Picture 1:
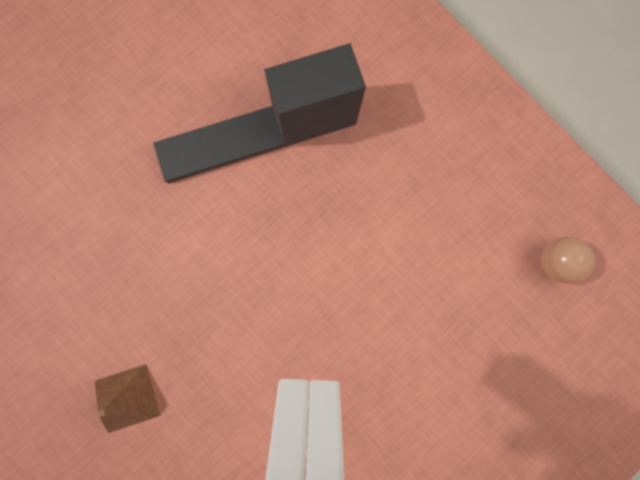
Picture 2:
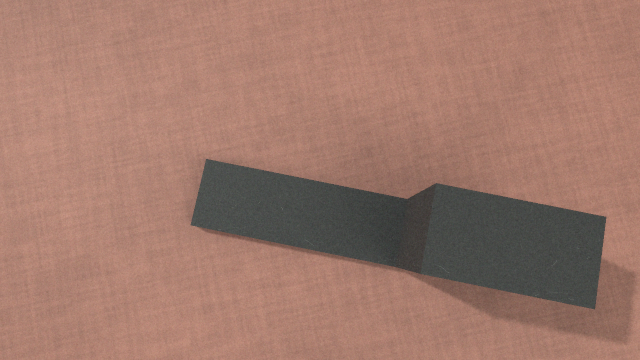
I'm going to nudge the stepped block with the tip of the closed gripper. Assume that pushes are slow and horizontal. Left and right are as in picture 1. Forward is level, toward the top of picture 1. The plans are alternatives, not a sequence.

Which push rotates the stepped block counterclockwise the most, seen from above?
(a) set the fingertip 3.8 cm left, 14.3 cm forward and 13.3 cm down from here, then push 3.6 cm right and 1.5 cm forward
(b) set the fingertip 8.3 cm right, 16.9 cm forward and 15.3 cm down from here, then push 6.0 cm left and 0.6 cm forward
(a)
